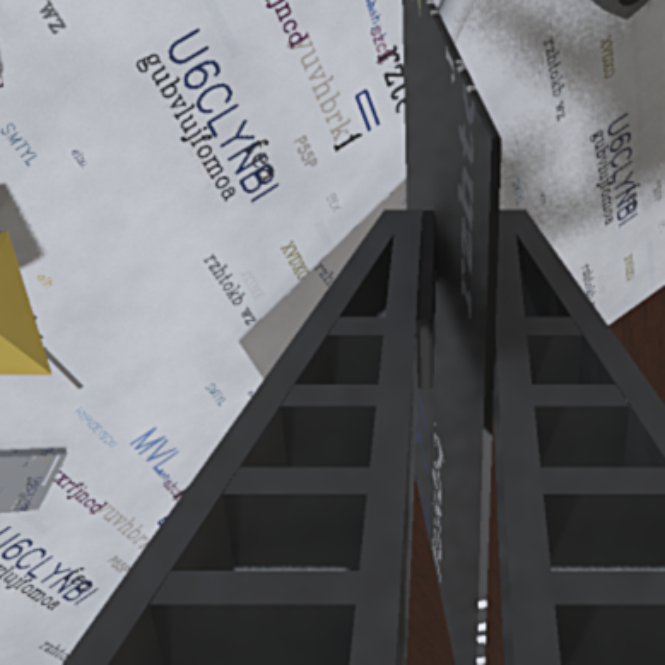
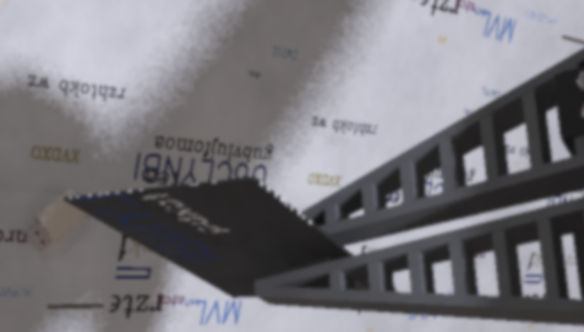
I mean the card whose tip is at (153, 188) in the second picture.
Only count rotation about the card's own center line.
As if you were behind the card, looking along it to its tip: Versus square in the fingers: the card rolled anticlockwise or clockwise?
anticlockwise

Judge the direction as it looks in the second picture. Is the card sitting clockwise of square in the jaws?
yes

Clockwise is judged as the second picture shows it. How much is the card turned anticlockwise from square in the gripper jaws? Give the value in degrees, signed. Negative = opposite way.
-10

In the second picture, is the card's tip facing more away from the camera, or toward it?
toward

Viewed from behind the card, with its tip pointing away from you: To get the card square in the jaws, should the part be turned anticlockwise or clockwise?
clockwise
